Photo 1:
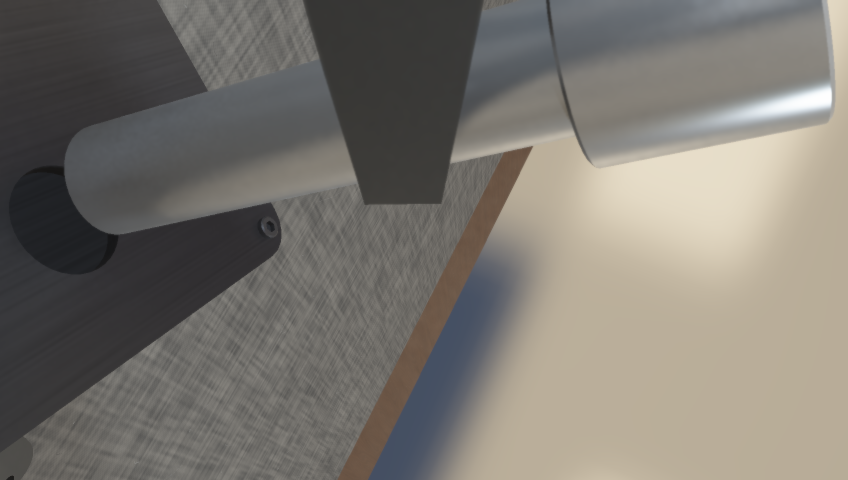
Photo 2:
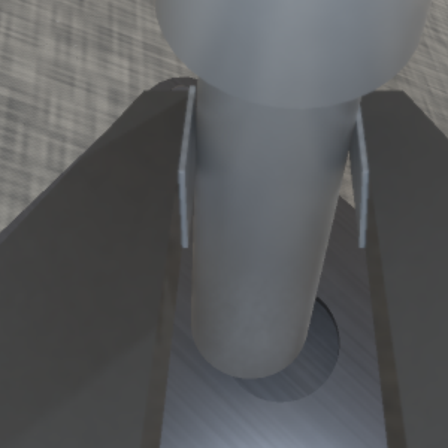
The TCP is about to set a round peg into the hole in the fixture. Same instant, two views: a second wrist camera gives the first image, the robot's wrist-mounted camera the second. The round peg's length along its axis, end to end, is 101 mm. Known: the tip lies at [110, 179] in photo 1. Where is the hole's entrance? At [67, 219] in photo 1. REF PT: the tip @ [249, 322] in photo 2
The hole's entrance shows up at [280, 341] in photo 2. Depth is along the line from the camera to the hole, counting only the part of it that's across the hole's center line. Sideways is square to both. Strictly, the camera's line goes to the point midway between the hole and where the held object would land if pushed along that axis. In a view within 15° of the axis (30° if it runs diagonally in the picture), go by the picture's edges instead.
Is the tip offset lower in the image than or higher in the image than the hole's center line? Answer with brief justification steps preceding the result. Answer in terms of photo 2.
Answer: Tip at [249, 322], hole at [280, 341]
Gap along the axis ≈ 8.3 mm
Pushed straight in, it lands at [250, 333]
Its miss has a component of 8.3 px toward the top of the picture
Scale that way ≈ 6.43 px/mm
Offset = 8.3 / 6.43 = 1.3 mm
Final answer: higher

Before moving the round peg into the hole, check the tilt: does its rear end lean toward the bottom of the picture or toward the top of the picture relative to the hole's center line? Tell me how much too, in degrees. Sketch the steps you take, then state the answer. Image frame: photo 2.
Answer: Tip at [249, 322]
50 mm back along its center line: [272, 140]
If it were straight, that would be at [241, 228]
The difference has a component of 92.3 px toward the top of the picture
At about 8.48 px/mm, that's 92.3 / 8.48 = 10.9 mm
Its rear end leans asin(10.9 / 50) = 13° that way, so its tip points toward the bottom of the picture
Final answer: up, 13°

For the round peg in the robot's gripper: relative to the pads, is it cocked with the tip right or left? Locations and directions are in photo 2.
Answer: left
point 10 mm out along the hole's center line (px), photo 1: [103, 198]
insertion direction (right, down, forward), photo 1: [-0.80, 0.31, 0.52]
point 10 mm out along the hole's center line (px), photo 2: [281, 328]
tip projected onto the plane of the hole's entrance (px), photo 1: [80, 197]
